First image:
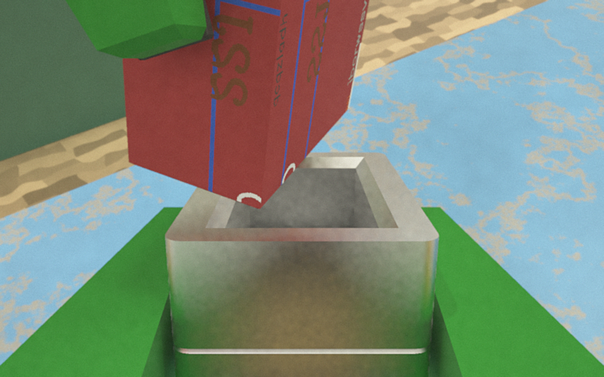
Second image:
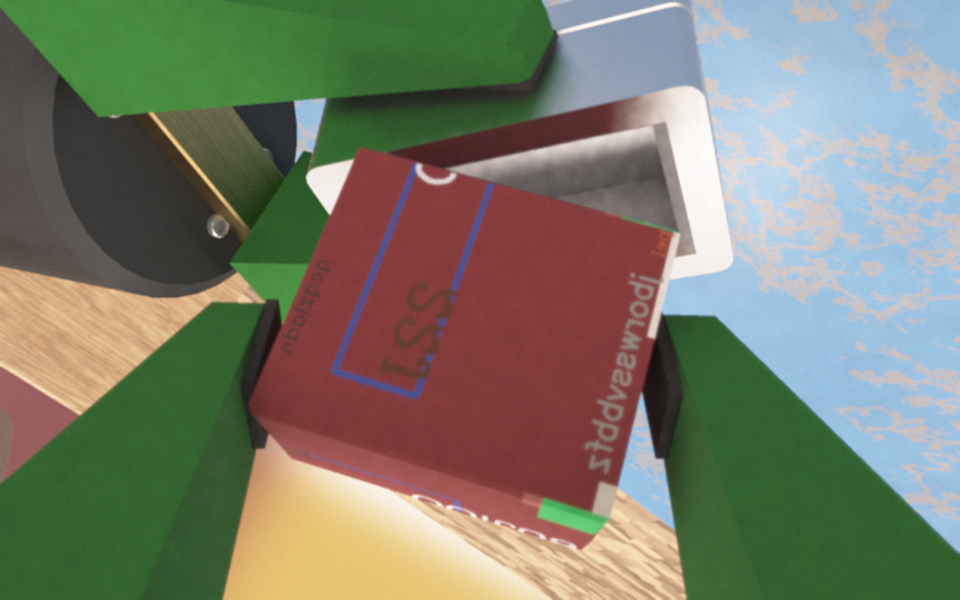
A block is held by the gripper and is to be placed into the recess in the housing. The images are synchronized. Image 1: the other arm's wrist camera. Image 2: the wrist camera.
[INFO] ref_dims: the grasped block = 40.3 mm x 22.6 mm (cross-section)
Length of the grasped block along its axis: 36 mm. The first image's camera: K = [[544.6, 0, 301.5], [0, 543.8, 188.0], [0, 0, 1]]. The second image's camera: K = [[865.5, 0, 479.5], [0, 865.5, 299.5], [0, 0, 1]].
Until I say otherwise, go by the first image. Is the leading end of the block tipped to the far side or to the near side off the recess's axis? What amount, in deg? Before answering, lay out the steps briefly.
If it were straight, the block would be seen about 80° from end-on
It's seen about 61° from end-on
Its back end leans 80 - 61 = 19° to the near side, so its leading end points to the far side
Final answer: Far side, 19 degrees
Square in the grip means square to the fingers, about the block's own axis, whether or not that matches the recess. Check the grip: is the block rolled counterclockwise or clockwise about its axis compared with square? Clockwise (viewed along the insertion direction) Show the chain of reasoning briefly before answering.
Across its leading end, its midline runs from (201, 118) to (308, 152)
Square in the fingers, that would run from (202, 117) to (307, 153)
So it's rolled about 2° counterclockwise
Final answer: Counterclockwise
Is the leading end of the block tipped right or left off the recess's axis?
Left
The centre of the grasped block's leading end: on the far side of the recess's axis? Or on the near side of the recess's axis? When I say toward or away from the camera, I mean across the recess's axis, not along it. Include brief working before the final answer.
The first image: leading end at (253, 134), recess at (302, 184)
The second image: leading end at (514, 229), recess at (527, 222)
Let g be the gap along the axis, d the offset away from the first image's camera, and s the offset to the right in the first image
s ≈ -8.6 mm
In the first image it looks 9.0 mm out along the axis: 0.96 g + 0.27 d + 0.01 s = 9.0
In the second image it looks -1.7 mm across the axis (right is positive): 0.94 d + 0.35 s = -1.7
Solving: g = 9.1 mm, d = 1.4 mm
Final answer: Far side
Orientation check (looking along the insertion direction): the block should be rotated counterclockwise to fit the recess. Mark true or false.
True
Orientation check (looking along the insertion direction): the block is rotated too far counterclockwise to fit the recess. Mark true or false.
False
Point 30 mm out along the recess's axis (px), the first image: (302, 11)
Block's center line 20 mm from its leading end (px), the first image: (262, 23)
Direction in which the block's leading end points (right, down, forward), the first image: [-0.12, 0.82, 0.55]
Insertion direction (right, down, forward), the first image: [0.00, 0.96, 0.28]
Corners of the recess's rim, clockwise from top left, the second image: (366, 195), (653, 136), (681, 248), (427, 290)
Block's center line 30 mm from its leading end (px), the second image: (443, 442)
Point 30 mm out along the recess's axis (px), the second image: (521, 400)
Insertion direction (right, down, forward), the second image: [0.06, -0.80, 0.59]
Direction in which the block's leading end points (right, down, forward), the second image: [0.30, -0.88, 0.38]
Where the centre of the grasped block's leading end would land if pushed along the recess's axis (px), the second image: (516, 180)
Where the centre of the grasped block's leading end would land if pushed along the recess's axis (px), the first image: (254, 183)
